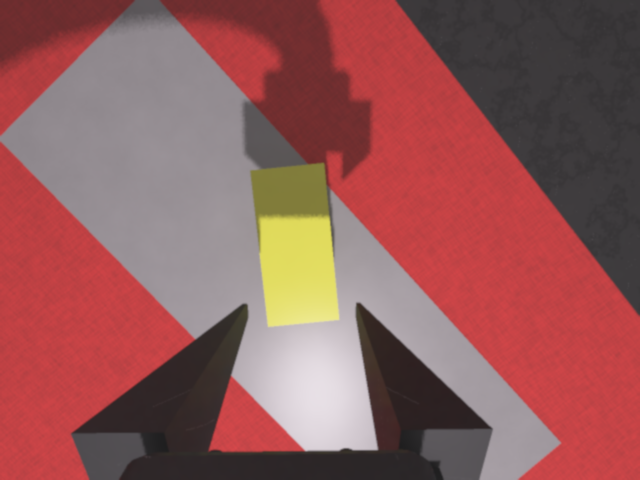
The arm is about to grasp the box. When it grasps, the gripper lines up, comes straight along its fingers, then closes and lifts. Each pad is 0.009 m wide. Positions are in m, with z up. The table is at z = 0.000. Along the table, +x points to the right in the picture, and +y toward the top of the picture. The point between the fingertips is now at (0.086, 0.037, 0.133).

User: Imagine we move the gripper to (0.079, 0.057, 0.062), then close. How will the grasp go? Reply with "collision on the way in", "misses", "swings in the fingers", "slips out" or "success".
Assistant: success

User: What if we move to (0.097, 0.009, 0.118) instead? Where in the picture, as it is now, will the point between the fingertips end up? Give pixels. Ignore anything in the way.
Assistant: (320, 343)

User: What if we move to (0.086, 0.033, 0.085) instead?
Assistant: (305, 294)
